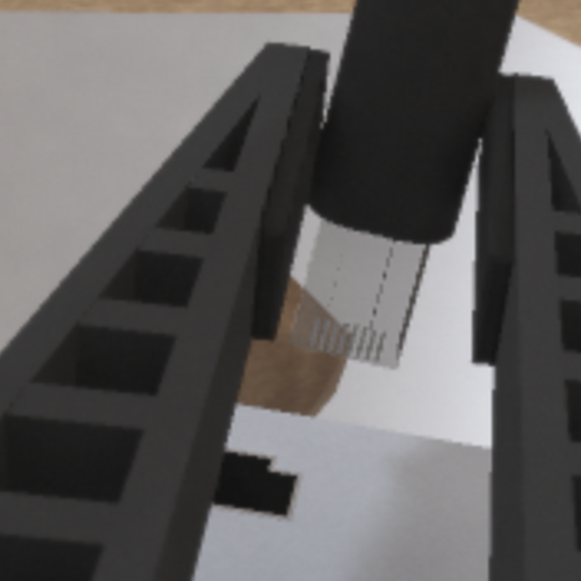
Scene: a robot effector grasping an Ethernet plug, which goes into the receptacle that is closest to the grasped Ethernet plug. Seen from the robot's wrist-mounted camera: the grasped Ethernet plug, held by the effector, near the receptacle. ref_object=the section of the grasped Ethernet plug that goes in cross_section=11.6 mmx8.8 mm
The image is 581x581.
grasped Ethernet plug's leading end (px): (344, 345)
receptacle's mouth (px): (238, 487)
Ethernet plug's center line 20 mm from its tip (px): (391, 172)
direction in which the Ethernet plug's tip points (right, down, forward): [-0.27, 0.95, 0.18]
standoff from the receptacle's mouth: 19.2 mm
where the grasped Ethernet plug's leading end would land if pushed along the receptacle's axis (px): (317, 491)
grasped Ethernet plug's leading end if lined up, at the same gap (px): (262, 338)
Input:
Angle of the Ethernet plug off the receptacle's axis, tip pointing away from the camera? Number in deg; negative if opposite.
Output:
-8
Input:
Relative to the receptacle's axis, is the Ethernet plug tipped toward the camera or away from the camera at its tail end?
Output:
away
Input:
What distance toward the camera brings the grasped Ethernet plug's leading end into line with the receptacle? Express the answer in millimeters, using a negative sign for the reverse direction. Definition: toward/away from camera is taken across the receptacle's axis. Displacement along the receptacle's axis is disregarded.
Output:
0.9
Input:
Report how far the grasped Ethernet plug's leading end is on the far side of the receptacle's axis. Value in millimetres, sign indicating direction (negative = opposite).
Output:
0.9
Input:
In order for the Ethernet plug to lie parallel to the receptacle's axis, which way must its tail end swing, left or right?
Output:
left
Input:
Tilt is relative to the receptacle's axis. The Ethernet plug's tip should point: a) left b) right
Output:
b
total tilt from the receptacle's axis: 10°
